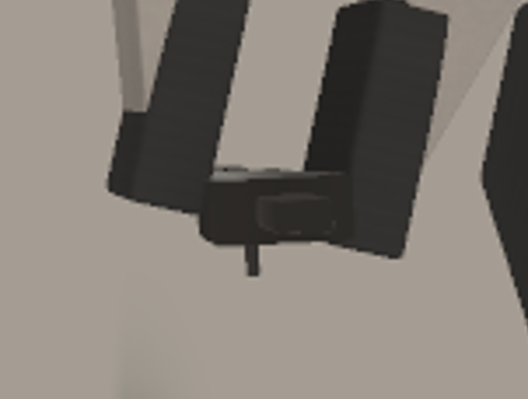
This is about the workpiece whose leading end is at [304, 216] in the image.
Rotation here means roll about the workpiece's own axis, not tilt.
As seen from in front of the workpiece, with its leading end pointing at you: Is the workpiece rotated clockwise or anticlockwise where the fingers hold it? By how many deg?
Anticlockwise, 15°
